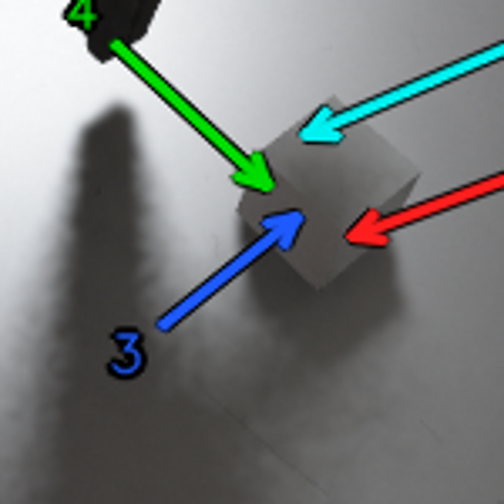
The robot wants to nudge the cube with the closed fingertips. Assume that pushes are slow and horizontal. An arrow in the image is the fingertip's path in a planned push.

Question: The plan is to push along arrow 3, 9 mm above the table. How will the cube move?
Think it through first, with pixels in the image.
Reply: The push goes from [163, 325] to [296, 217].
In the image, it goes mostly right.
The center of mass is at [325, 192]. Projected to the push's height, it's at [324, 196].
The push's line passes through the center of mass.
Pushing right, through the center of mass, slides it with almost no turn.
Answer: It slides along with almost no turn.
